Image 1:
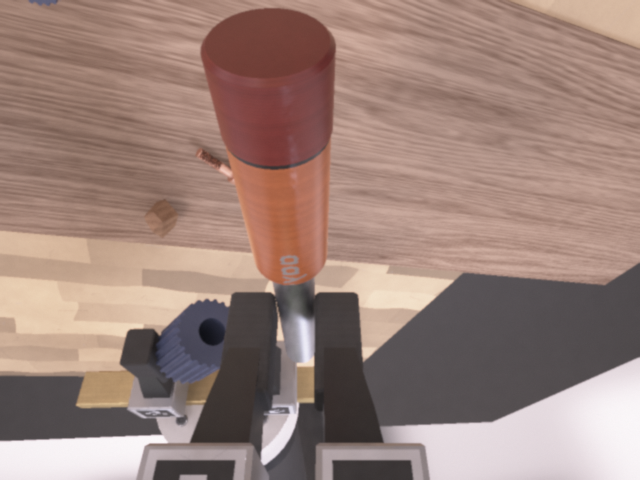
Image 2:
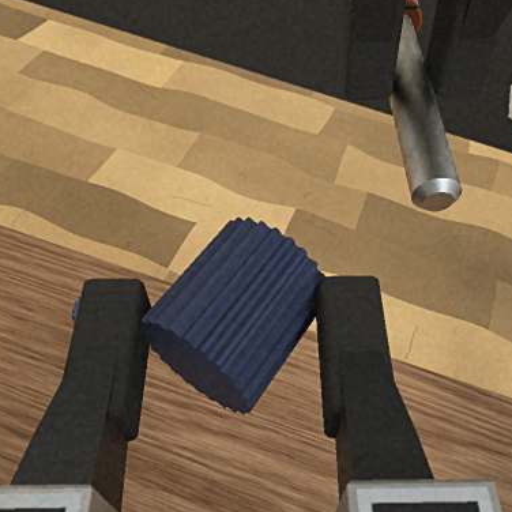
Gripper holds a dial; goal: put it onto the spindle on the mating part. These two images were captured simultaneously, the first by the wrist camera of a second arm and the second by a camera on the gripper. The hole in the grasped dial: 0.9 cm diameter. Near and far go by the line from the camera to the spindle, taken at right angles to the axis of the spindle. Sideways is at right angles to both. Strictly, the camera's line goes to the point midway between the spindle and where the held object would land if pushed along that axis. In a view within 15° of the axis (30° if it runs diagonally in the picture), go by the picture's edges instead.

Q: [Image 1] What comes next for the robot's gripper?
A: Swing the dial's rear end 31 degrees to the right and 16 degrees nearer to the camera, pivoting on its leading end. Move the dial 22.9 mm to the right and 19.0 mm nearer to the camera. Then push it straight on.

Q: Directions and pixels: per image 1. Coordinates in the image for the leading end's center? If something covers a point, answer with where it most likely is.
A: (212, 331)

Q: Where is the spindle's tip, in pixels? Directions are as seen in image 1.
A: (301, 350)

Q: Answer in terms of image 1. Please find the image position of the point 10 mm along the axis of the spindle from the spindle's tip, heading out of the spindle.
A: (302, 360)

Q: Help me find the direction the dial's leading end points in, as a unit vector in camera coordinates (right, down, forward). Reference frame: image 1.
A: [0.57, -0.45, -0.68]

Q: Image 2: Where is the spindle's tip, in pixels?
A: (438, 202)

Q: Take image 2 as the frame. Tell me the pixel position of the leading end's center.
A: (275, 263)

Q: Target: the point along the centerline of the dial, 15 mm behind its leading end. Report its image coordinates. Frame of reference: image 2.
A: (224, 328)

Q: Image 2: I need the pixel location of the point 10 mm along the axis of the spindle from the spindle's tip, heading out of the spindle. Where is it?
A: (450, 249)

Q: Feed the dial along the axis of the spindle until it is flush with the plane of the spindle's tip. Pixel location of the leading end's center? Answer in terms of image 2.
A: (274, 234)

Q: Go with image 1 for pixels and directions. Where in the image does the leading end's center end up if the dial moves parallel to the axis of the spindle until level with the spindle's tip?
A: (207, 323)
